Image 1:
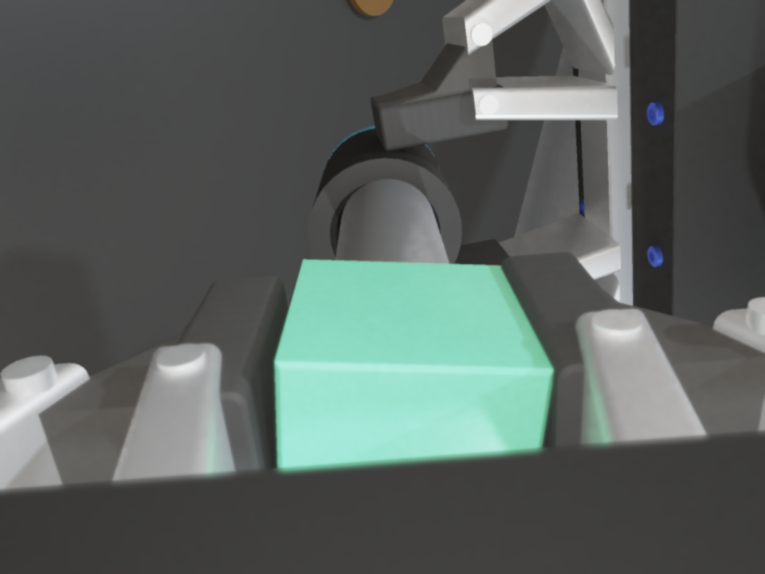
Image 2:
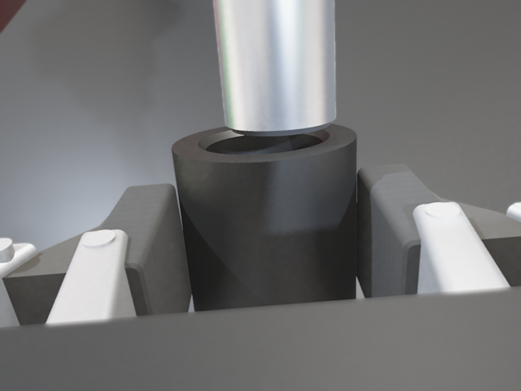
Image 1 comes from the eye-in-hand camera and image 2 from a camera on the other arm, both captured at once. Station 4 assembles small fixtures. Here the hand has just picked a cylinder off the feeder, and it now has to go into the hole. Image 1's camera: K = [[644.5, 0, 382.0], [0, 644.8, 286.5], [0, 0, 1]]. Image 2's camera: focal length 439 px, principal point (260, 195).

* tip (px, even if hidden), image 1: (387, 223)
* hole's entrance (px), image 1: (385, 235)
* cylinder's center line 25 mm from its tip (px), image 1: (390, 262)
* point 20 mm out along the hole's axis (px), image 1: (387, 266)
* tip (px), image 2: (280, 125)
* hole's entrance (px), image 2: (263, 138)
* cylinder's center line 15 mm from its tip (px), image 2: (275, 42)
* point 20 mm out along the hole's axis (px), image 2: (255, 28)
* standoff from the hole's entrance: 2.4 mm
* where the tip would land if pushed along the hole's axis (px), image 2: (281, 138)
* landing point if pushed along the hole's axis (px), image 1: (387, 220)
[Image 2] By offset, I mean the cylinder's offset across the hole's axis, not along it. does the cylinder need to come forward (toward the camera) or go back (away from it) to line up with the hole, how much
back, 1.0 mm
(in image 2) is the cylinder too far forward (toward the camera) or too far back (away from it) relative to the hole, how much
too far forward, 1.0 mm
